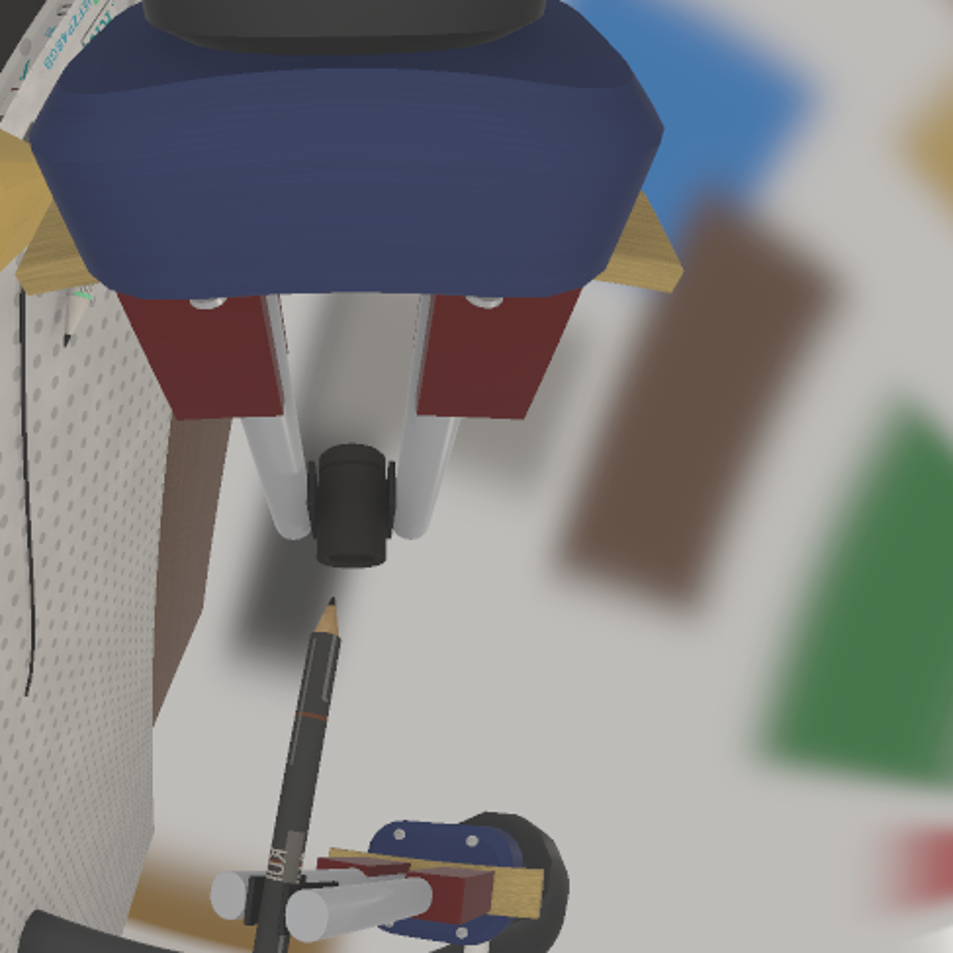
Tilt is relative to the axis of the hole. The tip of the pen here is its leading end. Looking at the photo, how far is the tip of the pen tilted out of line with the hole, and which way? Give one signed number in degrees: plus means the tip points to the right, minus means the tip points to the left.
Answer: 9°
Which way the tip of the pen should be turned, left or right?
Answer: It should be turned to the left.
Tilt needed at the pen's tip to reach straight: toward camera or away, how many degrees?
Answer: Toward, 13°
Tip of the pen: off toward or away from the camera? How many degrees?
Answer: Away, 13°
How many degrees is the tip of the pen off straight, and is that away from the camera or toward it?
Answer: 13°, away from the camera
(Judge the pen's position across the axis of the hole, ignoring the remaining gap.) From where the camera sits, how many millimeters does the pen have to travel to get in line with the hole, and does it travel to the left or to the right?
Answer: 5.2 mm, to the right
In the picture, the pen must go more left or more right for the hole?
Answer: More right
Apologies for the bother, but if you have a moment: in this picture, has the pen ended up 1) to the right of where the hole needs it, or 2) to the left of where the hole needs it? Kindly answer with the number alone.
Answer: 2
